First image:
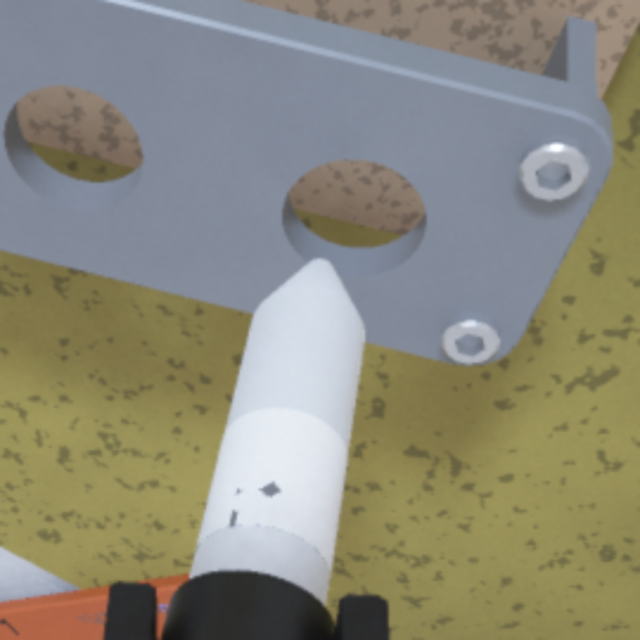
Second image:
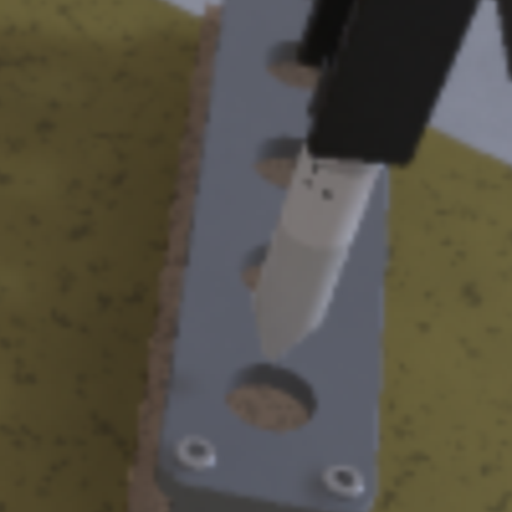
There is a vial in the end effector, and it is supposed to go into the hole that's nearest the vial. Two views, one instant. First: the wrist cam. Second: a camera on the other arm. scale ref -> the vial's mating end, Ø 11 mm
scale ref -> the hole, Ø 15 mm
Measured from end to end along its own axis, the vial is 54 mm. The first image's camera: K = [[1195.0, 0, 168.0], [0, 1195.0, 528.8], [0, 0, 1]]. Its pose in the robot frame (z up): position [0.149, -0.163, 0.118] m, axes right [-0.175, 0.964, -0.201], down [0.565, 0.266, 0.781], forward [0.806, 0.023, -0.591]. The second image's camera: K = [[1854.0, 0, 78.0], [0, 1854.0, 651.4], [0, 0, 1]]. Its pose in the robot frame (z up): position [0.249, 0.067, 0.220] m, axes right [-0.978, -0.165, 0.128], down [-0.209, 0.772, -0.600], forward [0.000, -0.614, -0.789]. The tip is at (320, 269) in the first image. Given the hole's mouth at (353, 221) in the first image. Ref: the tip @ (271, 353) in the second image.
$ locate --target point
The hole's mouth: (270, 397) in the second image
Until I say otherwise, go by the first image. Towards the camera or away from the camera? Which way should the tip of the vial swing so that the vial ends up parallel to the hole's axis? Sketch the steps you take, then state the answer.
If it were straight, the vial would be seen about 40° from end-on
It's seen about 38° from end-on
Its tail end leans 40 - 38 = 2° towards the camera, so its tip points away from the camera
Final answer: Towards

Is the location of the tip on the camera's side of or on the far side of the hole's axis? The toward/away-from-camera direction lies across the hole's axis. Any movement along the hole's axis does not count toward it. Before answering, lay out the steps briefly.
The first image: tip at (320, 269), hole at (353, 221)
The second image: tip at (271, 353), hole at (270, 397)
Let g be the gap along the axis, d the offset away from the first image's camera, and s the offset to the right in the first image
s ≈ -2.4 mm
In the first image it looks 5.2 mm out along the axis: 0.61 g + 0.79 d + 0.01 s = 5.2
In the second image it looks 6.5 mm out along the axis: 0.73 g - 0.17 d - 0.66 s = 6.5
Solving: g = 7.0 mm, d = 1.2 mm
Final answer: Far side

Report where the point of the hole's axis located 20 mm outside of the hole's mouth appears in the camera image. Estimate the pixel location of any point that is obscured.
(330, 354)

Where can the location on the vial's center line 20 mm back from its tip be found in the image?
(293, 404)

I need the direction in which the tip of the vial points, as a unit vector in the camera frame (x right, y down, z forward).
[0.20, -0.75, 0.63]

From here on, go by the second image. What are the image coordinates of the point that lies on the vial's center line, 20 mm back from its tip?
(305, 256)

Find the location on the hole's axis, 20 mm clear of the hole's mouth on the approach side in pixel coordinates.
(298, 303)

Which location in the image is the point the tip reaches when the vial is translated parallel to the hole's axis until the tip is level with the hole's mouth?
(262, 385)

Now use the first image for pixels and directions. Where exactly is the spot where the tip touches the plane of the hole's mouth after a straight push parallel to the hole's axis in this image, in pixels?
(328, 226)
